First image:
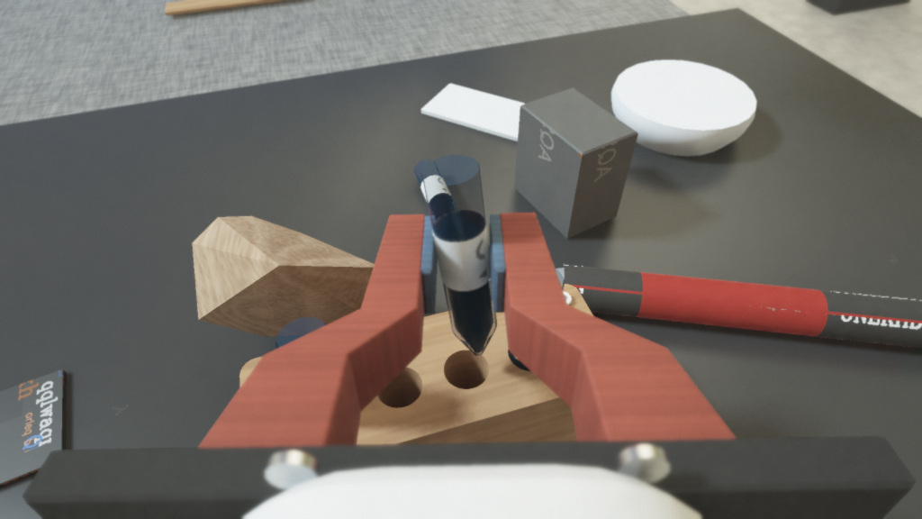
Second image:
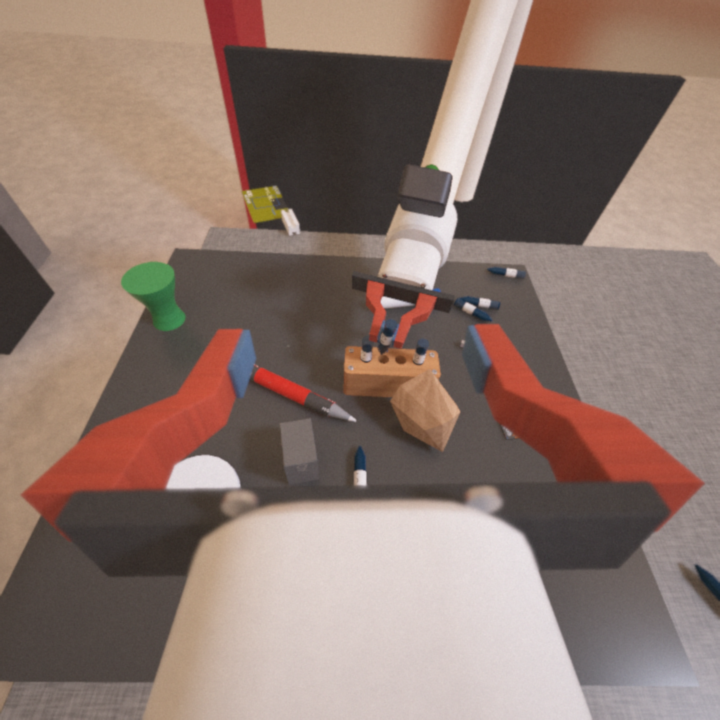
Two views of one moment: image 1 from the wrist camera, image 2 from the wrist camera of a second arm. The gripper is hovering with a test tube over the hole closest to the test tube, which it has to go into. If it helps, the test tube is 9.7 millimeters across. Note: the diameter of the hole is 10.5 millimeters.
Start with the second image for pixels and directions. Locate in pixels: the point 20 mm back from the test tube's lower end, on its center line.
[385, 342]
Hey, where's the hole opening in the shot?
[383, 359]
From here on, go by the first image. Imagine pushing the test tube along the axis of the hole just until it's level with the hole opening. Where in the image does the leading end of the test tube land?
[478, 368]
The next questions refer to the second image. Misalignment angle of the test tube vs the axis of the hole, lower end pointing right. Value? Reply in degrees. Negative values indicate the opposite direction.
-5
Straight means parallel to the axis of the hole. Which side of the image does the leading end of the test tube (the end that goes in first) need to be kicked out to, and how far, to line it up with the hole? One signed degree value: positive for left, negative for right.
-5°
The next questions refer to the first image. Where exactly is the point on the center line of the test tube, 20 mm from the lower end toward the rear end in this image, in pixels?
[468, 285]
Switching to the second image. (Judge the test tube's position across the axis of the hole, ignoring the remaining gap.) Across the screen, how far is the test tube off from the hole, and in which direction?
2.7 mm to the left
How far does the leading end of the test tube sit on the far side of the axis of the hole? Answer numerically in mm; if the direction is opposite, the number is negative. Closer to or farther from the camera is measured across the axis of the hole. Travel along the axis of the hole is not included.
0.3
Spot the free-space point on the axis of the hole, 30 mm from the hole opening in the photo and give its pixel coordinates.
[387, 337]
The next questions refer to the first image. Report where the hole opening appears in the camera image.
[466, 368]
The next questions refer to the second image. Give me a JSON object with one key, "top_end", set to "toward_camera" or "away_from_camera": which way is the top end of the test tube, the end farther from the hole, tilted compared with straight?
{"top_end": "toward_camera"}
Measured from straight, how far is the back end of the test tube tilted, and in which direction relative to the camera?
7°, toward the camera
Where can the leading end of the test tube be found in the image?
[381, 353]
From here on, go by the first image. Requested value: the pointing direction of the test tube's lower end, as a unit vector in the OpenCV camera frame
[0.12, 0.76, 0.64]
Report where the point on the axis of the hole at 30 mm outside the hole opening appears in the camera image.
[464, 284]
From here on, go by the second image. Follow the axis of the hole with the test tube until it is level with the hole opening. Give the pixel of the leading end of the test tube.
[380, 358]
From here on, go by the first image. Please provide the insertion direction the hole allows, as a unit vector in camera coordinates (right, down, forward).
[0.02, 0.69, 0.73]
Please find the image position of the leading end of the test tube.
[478, 351]
